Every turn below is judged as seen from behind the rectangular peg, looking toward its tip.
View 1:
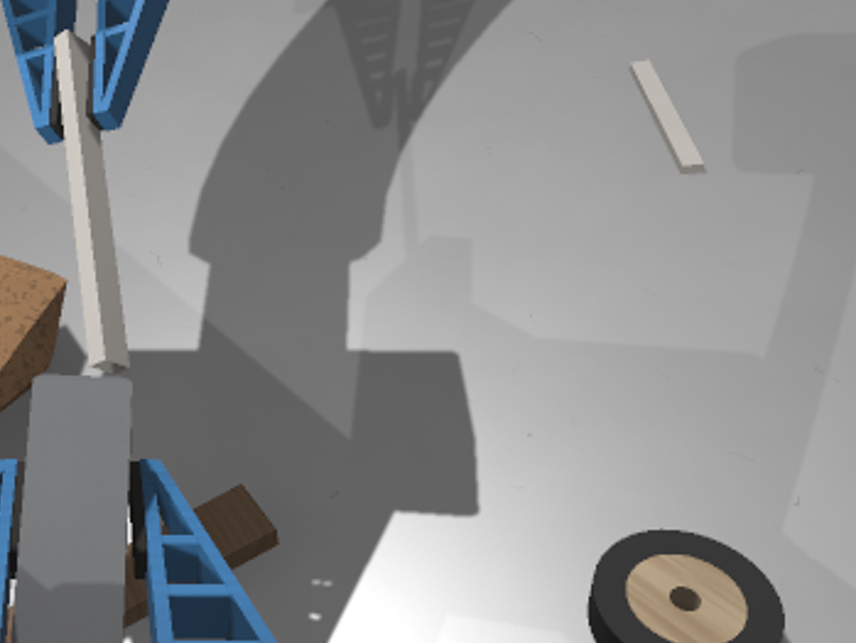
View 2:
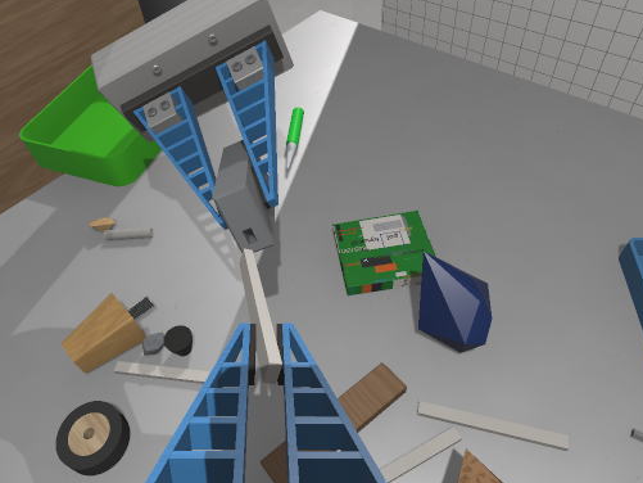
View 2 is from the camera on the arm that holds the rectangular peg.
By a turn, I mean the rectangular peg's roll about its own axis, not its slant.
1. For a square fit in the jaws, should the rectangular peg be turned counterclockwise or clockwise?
counterclockwise
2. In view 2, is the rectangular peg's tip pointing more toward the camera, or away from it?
away
